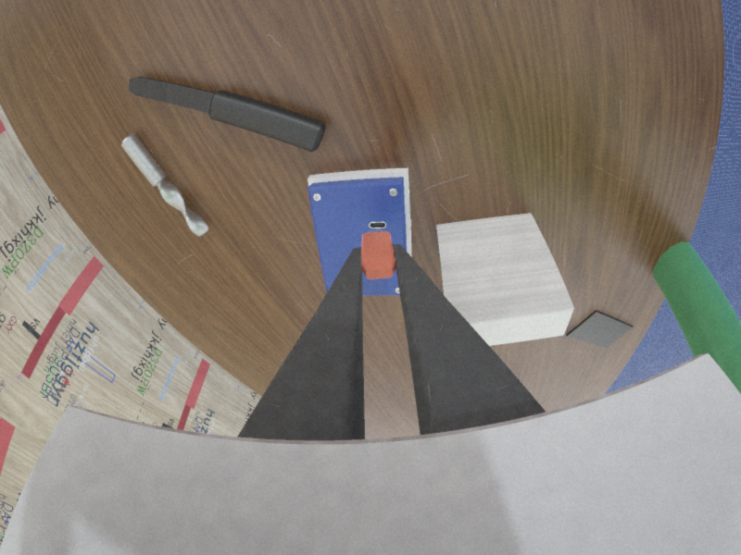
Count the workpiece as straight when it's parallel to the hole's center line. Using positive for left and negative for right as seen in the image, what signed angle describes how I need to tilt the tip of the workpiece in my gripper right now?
-7.3°
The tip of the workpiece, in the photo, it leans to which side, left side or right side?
left
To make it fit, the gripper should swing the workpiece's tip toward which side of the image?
Right
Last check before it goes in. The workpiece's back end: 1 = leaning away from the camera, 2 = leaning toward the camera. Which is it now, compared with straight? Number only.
2
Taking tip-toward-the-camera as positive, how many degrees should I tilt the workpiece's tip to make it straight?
2.8 degrees
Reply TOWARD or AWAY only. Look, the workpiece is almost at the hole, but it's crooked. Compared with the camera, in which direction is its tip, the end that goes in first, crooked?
AWAY
